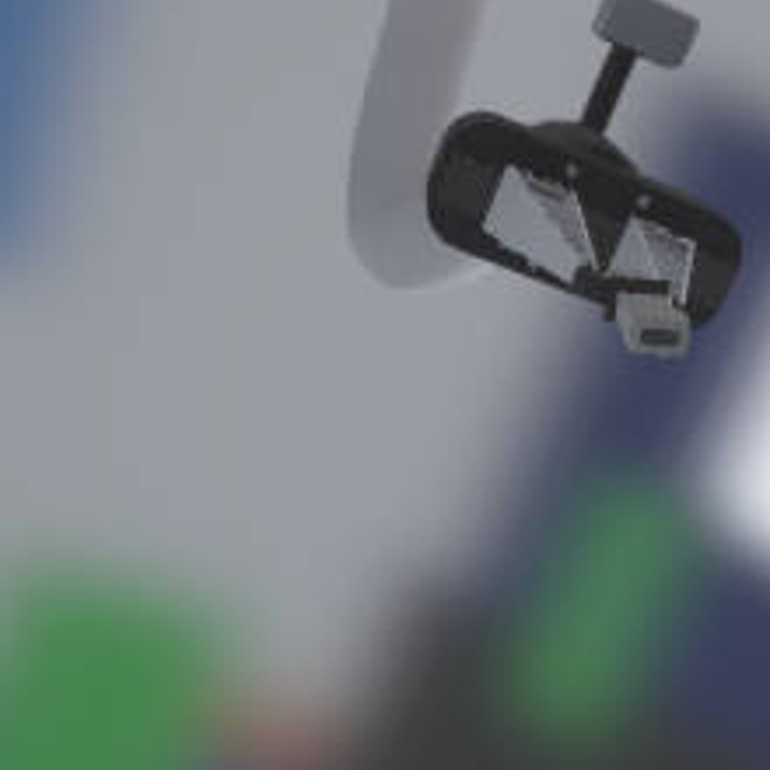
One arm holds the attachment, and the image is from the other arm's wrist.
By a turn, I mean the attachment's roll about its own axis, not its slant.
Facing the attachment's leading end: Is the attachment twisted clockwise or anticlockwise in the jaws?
Anticlockwise

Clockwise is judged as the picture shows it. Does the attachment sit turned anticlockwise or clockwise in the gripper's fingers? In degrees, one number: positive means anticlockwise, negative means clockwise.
17.1

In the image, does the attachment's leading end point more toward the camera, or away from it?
Toward
